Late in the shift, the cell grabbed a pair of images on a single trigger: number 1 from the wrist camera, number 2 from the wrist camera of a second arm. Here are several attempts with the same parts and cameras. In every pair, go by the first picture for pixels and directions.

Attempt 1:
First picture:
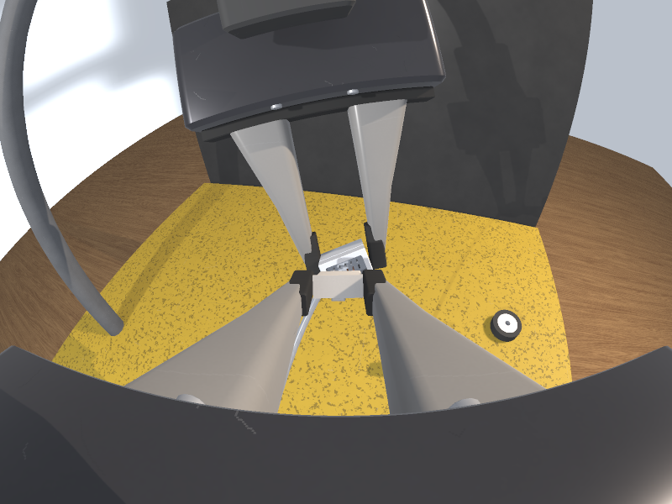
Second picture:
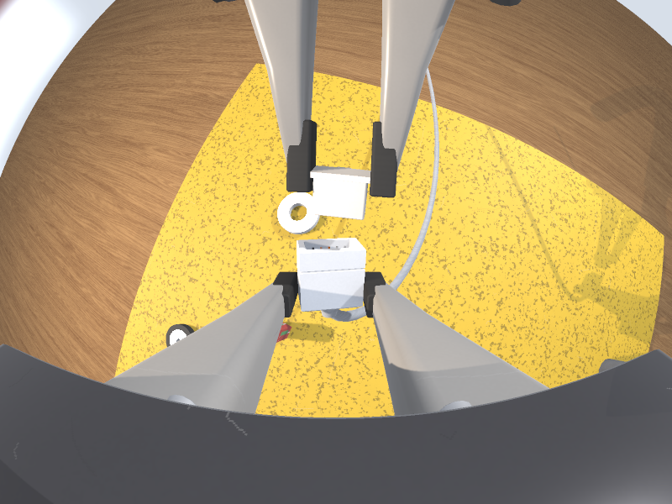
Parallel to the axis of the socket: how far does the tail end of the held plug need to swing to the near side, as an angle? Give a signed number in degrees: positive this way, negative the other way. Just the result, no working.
-10
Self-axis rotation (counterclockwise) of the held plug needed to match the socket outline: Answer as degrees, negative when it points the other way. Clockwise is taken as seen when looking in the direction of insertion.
20

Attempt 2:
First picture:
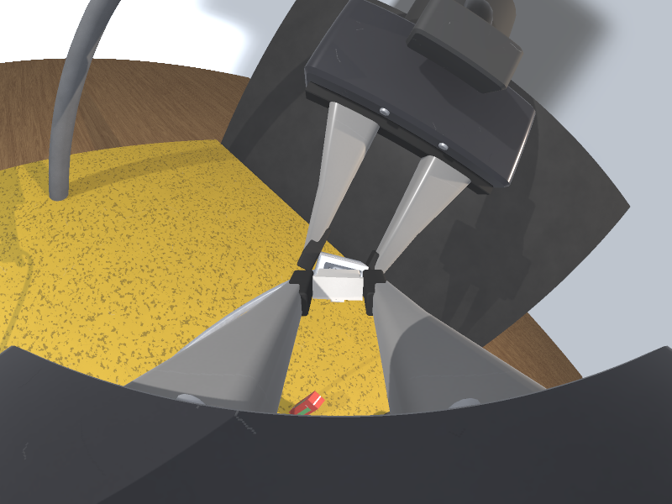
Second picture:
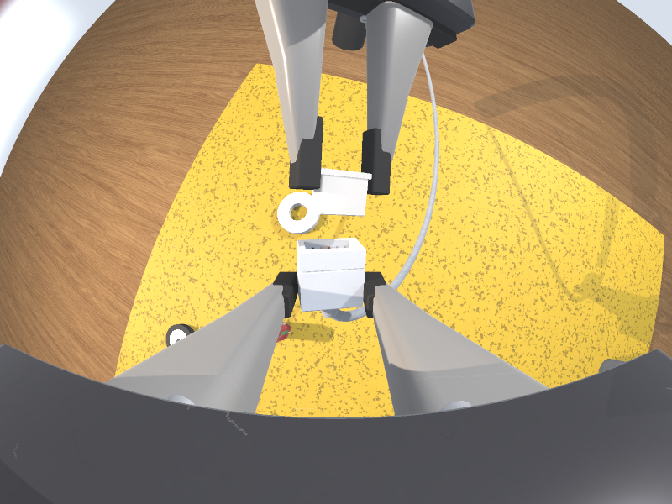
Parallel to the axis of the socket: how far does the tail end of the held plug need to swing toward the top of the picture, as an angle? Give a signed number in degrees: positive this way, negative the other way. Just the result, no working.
5
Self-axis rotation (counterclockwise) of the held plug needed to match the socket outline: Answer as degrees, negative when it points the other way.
-13

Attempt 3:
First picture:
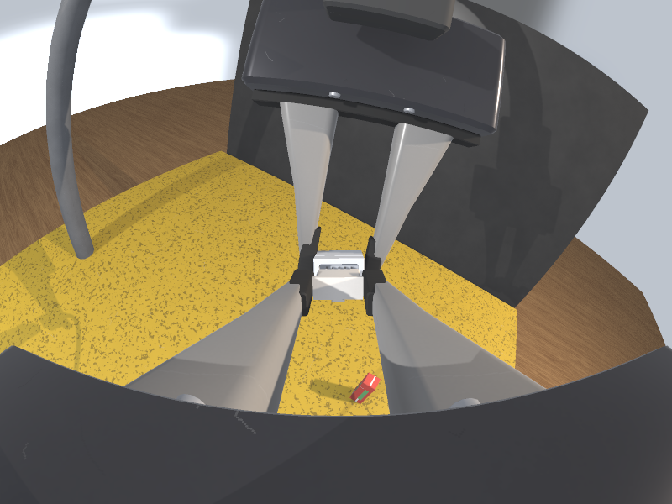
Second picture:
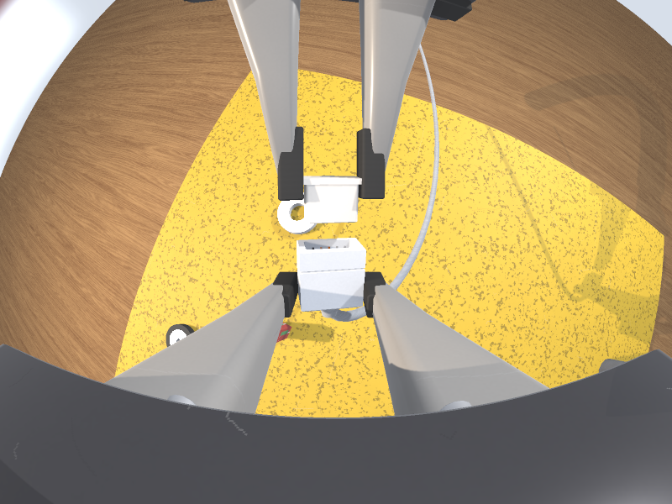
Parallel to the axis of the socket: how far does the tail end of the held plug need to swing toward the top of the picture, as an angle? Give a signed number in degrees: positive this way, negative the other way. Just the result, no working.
0
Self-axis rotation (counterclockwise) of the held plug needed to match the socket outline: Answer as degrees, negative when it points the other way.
0

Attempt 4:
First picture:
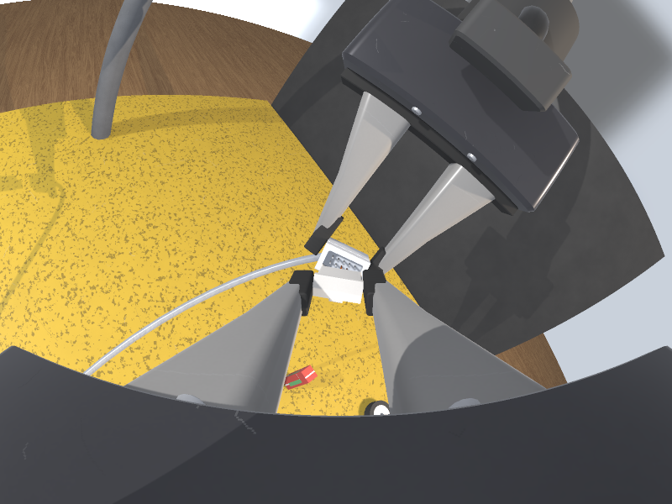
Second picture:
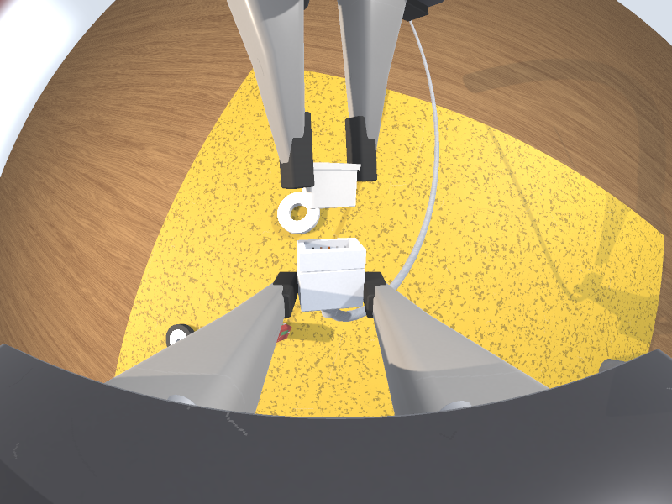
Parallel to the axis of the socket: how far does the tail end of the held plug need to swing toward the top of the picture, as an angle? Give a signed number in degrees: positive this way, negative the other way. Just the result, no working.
1
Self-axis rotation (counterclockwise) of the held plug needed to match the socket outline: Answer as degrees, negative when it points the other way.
-16
